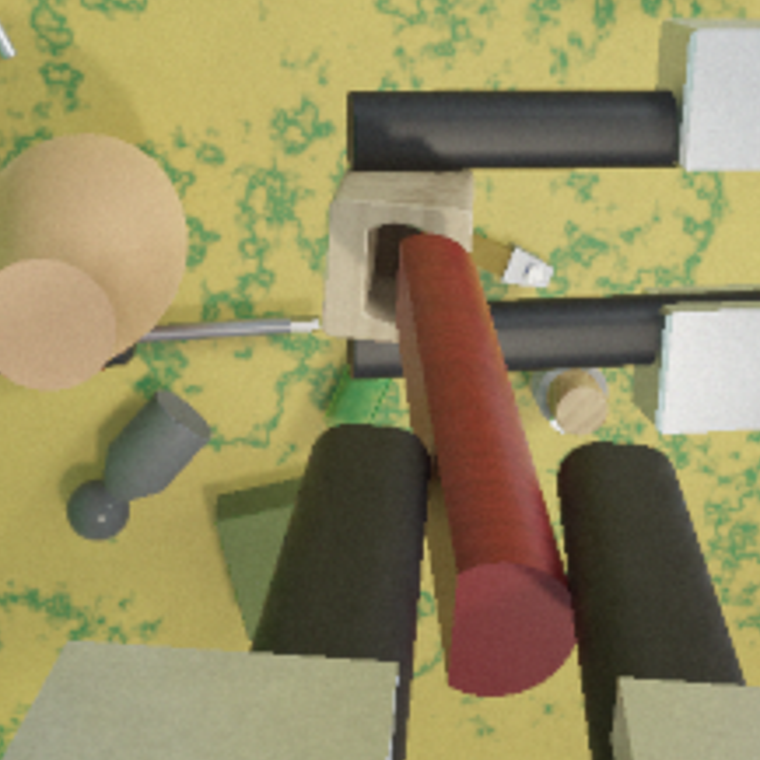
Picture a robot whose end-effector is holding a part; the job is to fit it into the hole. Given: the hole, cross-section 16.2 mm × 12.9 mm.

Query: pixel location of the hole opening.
(396, 274)
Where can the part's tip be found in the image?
(427, 282)
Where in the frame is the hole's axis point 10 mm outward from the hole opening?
(392, 291)
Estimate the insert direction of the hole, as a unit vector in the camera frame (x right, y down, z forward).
[0.00, -0.36, 0.93]
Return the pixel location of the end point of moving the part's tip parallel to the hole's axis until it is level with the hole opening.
(430, 261)
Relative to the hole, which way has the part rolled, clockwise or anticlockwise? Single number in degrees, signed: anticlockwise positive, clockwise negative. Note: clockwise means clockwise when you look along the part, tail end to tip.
1
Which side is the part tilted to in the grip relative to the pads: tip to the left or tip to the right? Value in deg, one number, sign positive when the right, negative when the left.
-7
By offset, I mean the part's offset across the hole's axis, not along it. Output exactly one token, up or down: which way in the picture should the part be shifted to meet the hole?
down
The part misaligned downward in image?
No
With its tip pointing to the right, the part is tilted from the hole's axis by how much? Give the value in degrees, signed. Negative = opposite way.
-6
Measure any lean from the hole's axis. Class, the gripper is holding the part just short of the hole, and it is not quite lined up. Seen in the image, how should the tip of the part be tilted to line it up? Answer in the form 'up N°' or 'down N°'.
down 6°
